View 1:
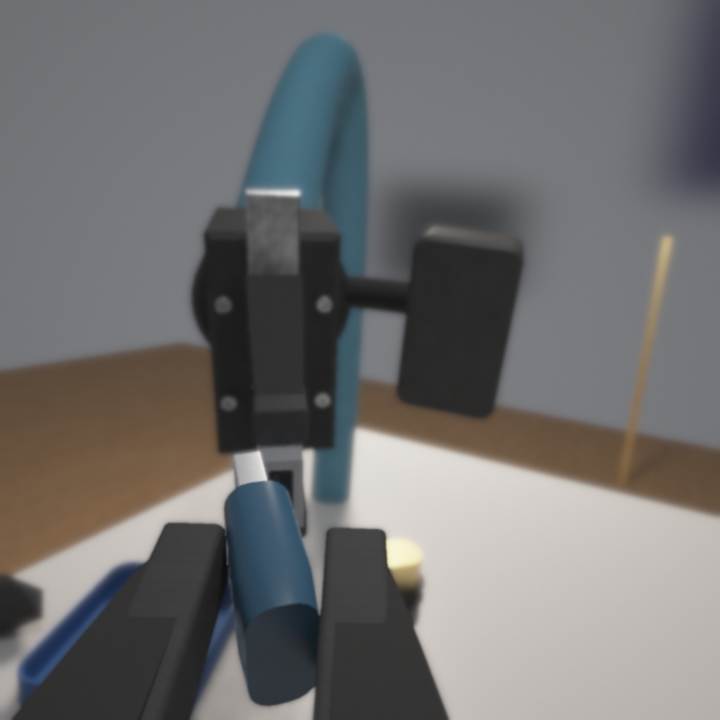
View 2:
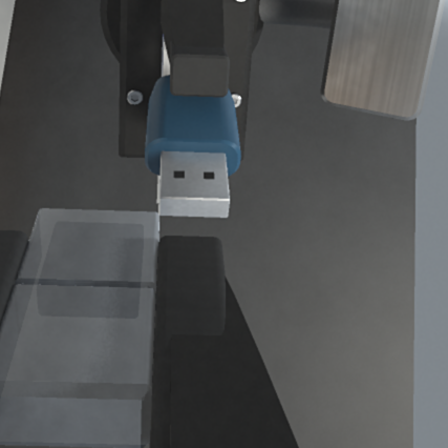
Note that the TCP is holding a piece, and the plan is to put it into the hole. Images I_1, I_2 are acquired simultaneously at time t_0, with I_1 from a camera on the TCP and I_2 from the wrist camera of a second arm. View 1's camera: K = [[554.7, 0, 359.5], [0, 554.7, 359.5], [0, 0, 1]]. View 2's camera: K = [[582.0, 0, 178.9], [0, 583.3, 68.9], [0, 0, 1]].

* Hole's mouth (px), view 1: [280, 496]
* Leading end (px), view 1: [247, 482]
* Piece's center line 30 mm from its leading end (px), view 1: [277, 626]
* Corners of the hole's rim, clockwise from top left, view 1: [267, 470], [293, 469], [293, 519], [269, 521]
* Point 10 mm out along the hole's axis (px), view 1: [282, 529]
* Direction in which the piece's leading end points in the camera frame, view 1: [-0.30, -0.39, 0.87]
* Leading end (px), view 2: [193, 208]
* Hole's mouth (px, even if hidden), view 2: [99, 236]
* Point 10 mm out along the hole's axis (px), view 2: [107, 193]
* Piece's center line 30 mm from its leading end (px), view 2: [191, 103]
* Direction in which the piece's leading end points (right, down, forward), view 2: [0.00, 0.55, -0.84]
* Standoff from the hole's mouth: 14.5 mm
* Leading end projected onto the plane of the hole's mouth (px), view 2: [196, 270]
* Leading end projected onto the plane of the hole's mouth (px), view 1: [249, 437]

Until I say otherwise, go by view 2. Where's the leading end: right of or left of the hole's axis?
Right

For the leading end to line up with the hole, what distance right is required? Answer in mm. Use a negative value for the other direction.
-14.3

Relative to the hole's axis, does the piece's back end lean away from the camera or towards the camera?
Towards

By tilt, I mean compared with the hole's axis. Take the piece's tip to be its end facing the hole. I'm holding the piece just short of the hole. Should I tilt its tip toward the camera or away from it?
Toward the camera.

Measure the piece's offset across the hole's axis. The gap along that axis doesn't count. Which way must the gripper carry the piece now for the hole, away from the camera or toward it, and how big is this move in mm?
Toward the camera, 5.4 mm.

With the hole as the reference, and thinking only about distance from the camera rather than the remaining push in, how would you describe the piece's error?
Further from the camera than the target

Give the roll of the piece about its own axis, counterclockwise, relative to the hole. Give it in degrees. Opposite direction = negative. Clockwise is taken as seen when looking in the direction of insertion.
0
